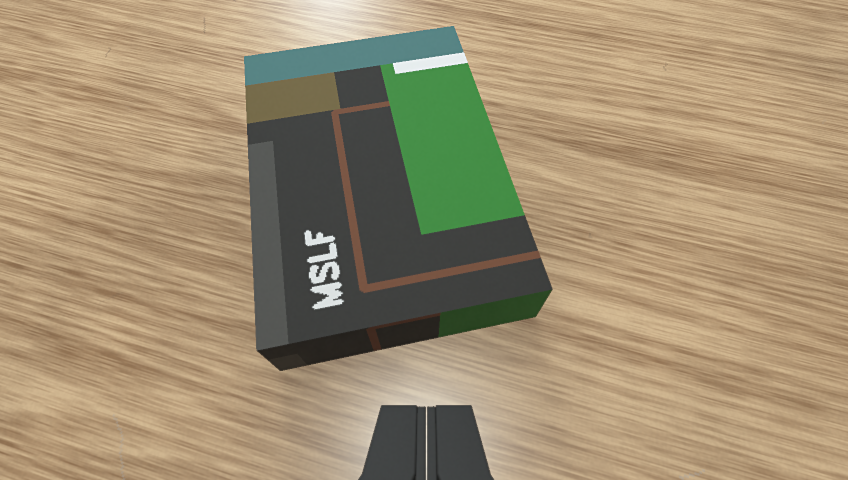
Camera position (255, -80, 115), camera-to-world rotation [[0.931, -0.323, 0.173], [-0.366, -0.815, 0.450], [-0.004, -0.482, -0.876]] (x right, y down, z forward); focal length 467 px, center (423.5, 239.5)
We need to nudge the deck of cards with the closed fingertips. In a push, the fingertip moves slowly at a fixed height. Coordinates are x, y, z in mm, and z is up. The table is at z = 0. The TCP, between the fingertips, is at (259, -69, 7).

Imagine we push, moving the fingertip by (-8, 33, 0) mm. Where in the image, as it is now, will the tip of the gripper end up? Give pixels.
(346, 310)

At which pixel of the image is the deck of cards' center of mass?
(378, 176)

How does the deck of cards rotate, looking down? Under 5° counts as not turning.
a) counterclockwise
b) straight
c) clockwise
c

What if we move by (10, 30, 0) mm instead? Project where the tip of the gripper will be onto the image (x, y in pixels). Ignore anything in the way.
(419, 295)

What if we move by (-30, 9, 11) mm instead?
(263, 441)
